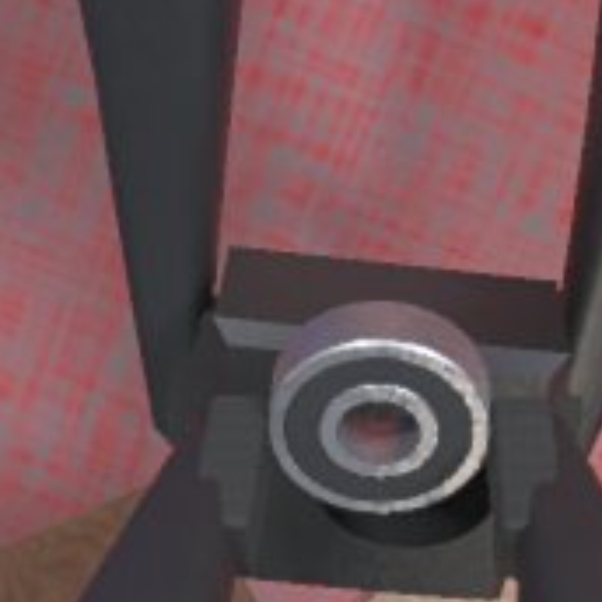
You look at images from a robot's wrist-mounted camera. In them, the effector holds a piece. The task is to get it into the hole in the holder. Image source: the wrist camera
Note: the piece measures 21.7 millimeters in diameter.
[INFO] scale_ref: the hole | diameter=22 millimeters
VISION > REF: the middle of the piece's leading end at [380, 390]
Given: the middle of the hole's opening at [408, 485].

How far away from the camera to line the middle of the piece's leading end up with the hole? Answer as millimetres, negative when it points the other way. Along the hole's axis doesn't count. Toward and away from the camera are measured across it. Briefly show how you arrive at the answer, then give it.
Leading end at [380, 390], hole at [408, 485]
Gap along the axis ≈ 7.5 mm
Pushed straight in, it lands at [381, 344]
Its miss has a component of 140.4 px towards the camera
Scale that way ≈ 6.68 px/mm
Offset = 140.4 / 6.68 = 21.0 mm
So: +21.0
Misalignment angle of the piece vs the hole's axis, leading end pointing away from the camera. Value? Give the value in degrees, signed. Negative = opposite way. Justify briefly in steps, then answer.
Leading end at [380, 390]
10 mm back along its center line: [377, 455]
If it were straight, that would be at [377, 458]
The difference has a component of 2.9 px towards the camera
At about 7.65 px/mm, that's 2.9 / 7.65 = 0.4 mm
Its rear end leans asin(0.4 / 10) = 2° that way, so its leading end points away from the camera
So: +2
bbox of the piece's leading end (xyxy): [273, 300, 487, 469]
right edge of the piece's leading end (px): [487, 391]
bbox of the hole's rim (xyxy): [315, 416, 502, 548]
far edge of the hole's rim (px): [406, 547]
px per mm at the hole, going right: 8.5
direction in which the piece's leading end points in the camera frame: [0.04, -0.52, 0.85]
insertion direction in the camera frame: [0.04, -0.55, 0.83]
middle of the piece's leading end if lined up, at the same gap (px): [408, 532]
